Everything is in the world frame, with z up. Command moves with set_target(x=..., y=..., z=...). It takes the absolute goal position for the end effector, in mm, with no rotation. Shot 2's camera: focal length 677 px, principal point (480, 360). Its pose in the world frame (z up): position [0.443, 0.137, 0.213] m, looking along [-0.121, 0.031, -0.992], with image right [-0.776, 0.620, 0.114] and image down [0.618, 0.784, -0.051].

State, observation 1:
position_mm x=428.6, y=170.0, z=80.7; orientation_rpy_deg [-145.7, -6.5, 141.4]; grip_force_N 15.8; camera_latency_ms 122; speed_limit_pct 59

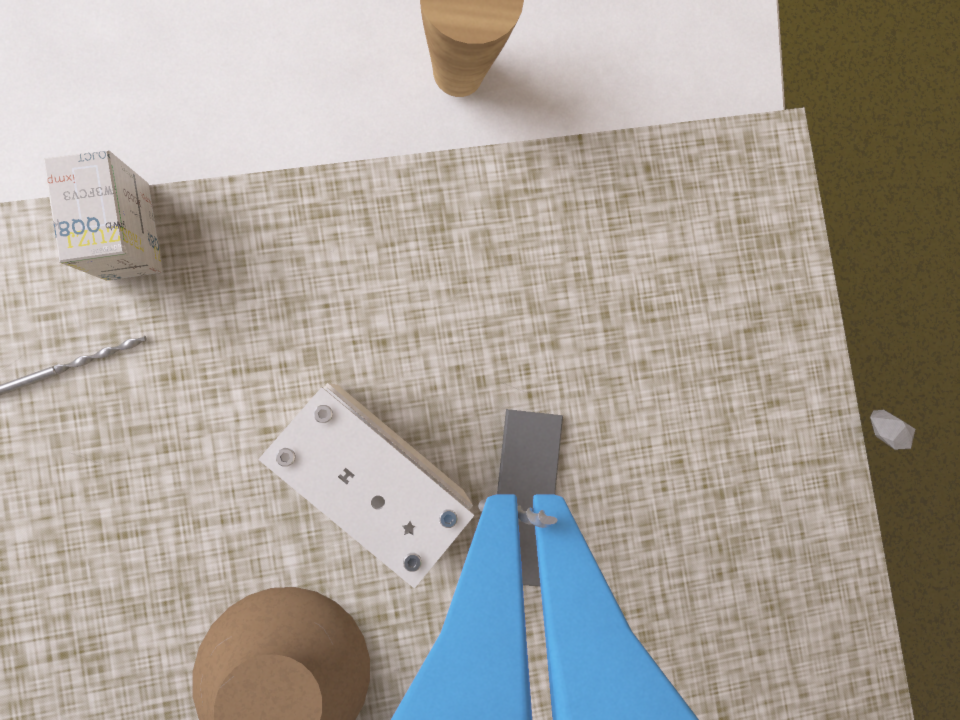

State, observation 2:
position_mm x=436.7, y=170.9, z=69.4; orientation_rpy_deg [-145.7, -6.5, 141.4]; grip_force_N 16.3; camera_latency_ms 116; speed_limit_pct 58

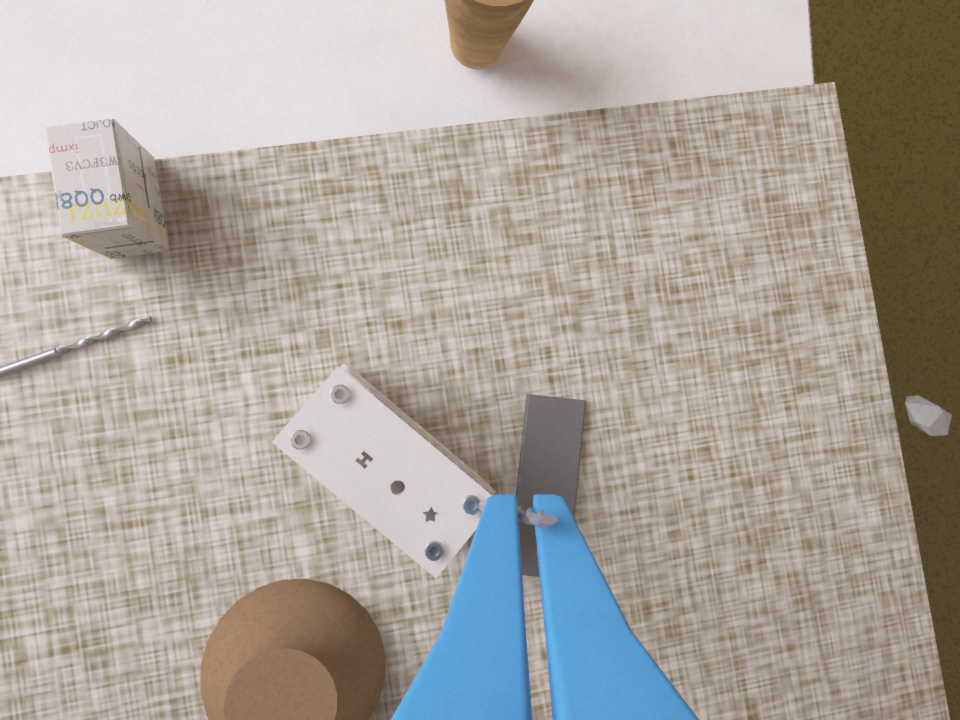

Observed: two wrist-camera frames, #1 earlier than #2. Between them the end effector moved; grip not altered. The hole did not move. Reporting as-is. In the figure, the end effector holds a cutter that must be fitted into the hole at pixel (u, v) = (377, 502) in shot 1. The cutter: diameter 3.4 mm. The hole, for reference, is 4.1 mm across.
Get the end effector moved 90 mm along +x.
set_target(x=526.7, y=170.9, z=69.4)
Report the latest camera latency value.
116 ms
